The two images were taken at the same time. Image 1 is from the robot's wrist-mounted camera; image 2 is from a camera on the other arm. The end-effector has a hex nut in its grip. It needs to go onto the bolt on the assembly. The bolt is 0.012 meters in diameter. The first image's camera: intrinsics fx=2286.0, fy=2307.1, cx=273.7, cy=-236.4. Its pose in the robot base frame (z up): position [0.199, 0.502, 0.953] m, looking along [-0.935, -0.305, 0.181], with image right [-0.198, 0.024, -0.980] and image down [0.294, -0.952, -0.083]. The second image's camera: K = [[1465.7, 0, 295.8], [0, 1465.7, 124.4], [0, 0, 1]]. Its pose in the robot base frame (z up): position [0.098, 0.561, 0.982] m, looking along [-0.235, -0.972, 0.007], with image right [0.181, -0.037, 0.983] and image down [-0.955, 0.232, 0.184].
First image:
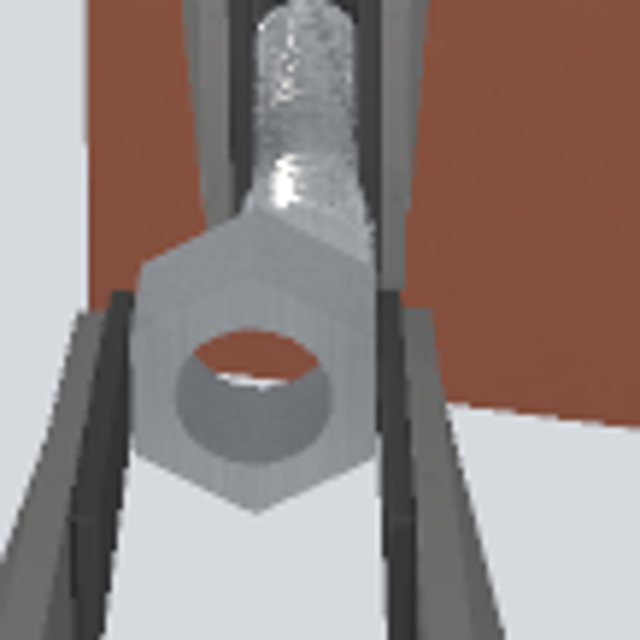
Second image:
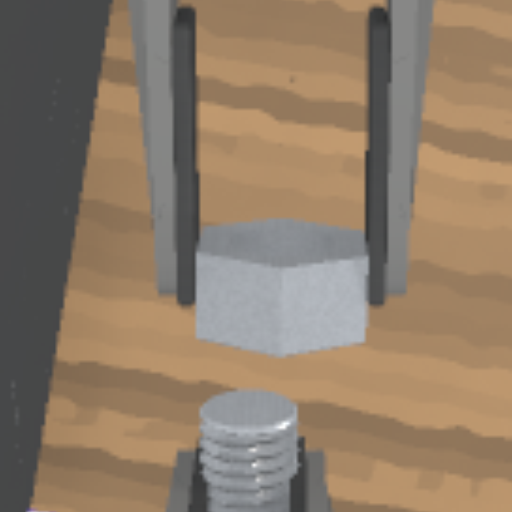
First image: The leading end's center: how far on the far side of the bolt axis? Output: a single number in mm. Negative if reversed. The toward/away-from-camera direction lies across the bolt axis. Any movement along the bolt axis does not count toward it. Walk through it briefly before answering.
The first image: leading end at (259, 322), bolt at (305, 263)
The second image: leading end at (280, 326), bolt at (248, 408)
Let g be the gap along the axis, d the offset away from the first image's camera, and s the offset to the right in the first image
s ≈ -3.8 mm
In the first image it looks 4.8 mm out along the axis: 0.5 g + 0.87 d + 0.02 s = 4.8
In the second image it looks 9.3 mm out along the axis: 0.91 g + 0.41 d + 0.03 s = 9.3
Solving: g = 10.6 mm, d = -0.5 mm
Final answer: -0.5
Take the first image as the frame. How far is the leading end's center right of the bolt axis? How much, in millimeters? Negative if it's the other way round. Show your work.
Leading end at (259, 322), bolt at (305, 263)
Gap along the axis ≈ 10.6 mm
Pushed straight on, it lands at (262, 257)
Its miss has a component of 43.8 px left
Scale that way ≈ 11.44 px/mm
Offset = 43.8 / 11.44 = 3.8 mm
Final answer: -3.8
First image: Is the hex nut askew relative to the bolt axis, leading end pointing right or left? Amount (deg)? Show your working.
Leading end at (259, 322)
10 mm back along its center line: (253, 396)
If it were straight, that would be at (256, 391)
The difference has a component of 3.0 px left
At about 12.67 px/mm, that's 3.0 / 12.67 = 0.2 mm
Its tail end leans asin(0.2 / 10) = 1° that way, so its leading end points right
Final answer: 1° right
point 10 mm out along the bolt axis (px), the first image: (305, 325)
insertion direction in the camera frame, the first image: [0.02, -0.30, 0.95]
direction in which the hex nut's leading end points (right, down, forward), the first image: [0.04, -0.35, 0.94]
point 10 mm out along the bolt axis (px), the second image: (248, 328)
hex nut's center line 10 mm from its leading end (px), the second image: (282, 242)
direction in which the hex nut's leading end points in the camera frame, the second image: [-0.02, 0.98, 0.19]
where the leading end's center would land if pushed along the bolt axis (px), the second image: (280, 410)
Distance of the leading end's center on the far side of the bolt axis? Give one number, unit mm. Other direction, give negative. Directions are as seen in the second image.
-0.7
